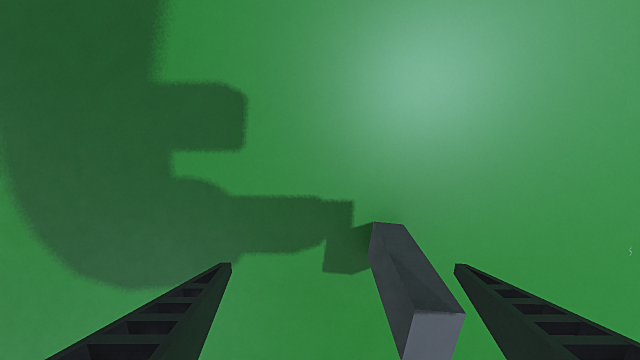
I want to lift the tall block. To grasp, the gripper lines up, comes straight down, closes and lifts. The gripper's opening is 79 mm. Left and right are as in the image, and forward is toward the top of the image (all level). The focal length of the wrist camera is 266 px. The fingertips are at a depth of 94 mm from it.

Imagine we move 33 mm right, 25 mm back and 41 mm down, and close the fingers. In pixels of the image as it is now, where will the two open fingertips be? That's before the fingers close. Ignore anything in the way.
[322, 261] and [471, 262]

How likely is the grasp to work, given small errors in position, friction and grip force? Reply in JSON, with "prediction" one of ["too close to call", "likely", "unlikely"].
{"prediction": "likely"}

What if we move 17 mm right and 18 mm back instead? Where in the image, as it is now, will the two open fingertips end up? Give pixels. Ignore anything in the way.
[280, 308] and [491, 309]

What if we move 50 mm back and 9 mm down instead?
[249, 353] and [429, 353]

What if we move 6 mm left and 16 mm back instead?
[218, 305] and [431, 306]

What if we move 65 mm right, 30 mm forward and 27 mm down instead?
[399, 165] and [585, 167]
